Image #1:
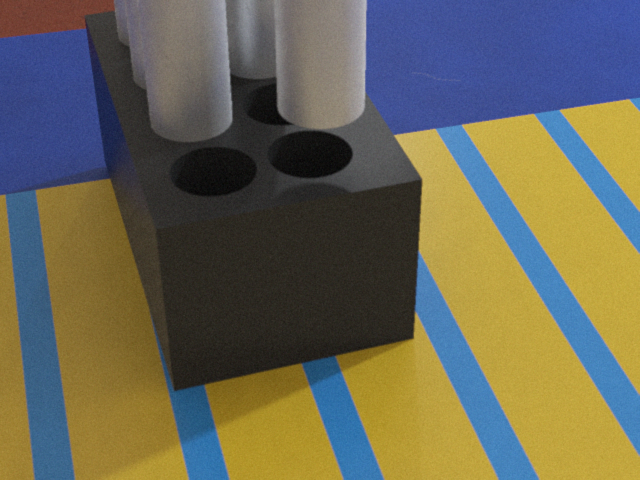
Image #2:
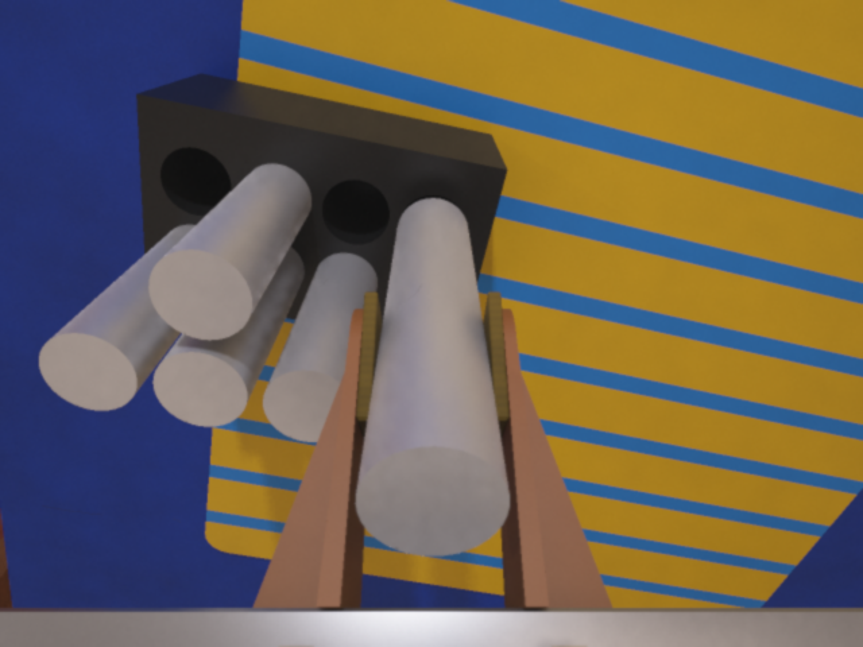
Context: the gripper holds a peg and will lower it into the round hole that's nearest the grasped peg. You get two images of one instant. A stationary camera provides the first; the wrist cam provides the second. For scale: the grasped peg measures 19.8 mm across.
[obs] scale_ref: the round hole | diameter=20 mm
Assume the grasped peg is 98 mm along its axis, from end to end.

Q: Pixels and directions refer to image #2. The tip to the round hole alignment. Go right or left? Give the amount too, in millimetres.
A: 0.1 mm left

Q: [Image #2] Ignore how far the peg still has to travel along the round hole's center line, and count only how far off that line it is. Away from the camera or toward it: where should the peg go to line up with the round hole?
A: Away from it

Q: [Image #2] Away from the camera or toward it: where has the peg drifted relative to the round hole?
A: Toward it
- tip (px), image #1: (321, 105)
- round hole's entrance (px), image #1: (310, 153)
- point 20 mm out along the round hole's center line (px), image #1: (308, 79)
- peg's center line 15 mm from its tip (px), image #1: (320, 46)
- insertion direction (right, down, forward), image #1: [0.01, 0.79, 0.62]
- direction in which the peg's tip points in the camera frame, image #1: [0.01, 0.79, 0.61]
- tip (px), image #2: (432, 232)
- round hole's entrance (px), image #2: (432, 227)
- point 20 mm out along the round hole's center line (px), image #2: (432, 253)
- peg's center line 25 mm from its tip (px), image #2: (432, 270)
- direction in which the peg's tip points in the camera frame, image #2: [0.00, -0.49, 0.87]
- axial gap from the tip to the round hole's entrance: 12.3 mm
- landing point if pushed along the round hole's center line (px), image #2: (432, 218)
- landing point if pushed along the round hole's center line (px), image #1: (321, 150)

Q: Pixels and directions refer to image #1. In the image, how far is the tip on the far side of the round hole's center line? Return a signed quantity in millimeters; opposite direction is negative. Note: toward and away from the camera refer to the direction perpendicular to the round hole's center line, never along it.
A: 1.4
